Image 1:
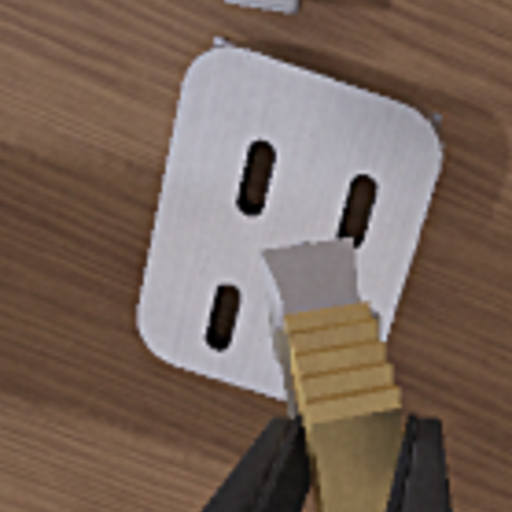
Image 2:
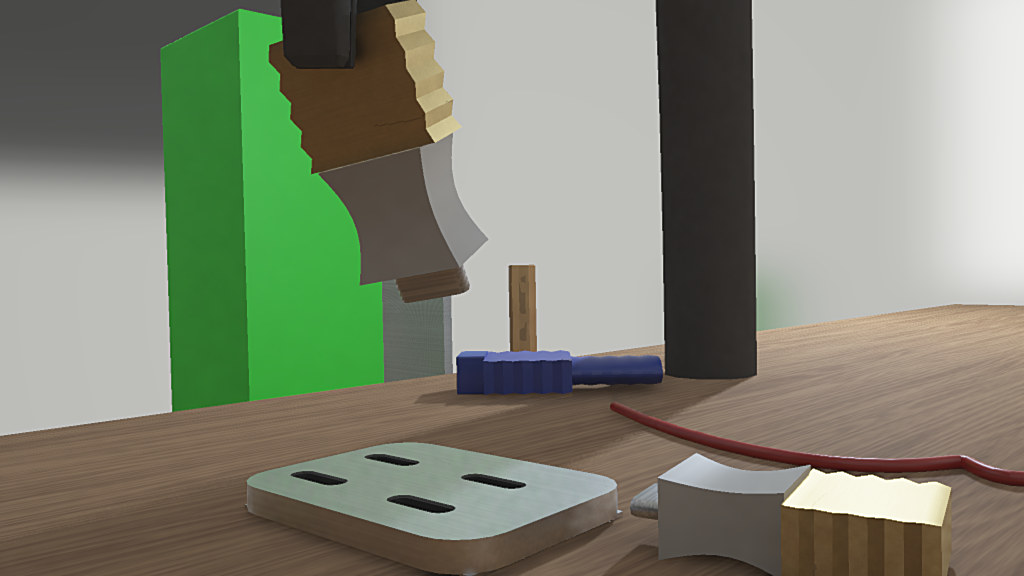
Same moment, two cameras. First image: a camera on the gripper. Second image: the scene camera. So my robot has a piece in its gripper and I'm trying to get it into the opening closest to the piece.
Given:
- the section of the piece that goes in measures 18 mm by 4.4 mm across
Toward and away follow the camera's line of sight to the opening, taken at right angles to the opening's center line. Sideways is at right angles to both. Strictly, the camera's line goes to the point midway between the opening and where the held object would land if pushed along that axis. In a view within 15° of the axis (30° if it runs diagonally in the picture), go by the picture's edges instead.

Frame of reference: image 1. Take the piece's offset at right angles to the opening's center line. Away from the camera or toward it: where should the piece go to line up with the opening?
Away from it

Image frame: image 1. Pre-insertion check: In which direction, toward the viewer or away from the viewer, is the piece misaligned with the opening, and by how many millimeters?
Toward the viewer, 4.7 mm

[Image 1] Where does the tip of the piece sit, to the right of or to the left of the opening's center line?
Left

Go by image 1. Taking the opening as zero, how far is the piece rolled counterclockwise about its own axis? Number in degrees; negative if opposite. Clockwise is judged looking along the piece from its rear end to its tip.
18.9

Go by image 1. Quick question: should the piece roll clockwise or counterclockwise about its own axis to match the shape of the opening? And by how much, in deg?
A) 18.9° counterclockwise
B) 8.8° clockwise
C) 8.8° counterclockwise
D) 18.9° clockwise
D

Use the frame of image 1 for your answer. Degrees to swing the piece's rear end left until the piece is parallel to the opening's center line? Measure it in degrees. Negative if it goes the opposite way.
22.2

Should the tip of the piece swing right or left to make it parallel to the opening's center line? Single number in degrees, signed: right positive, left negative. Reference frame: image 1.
22.2
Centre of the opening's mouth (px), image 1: x=357, y=212
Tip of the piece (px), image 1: x=307, y=277
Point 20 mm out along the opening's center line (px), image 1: x=340, y=244
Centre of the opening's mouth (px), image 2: x=420, y=503
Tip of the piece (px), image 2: x=436, y=295
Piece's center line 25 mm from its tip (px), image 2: x=401, y=194
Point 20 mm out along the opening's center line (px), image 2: x=418, y=420
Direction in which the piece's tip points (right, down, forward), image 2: [0.28, 0.91, 0.30]
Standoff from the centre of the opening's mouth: 49.7 mm
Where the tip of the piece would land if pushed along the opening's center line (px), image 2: x=441, y=505
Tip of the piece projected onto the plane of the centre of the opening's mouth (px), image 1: x=355, y=191
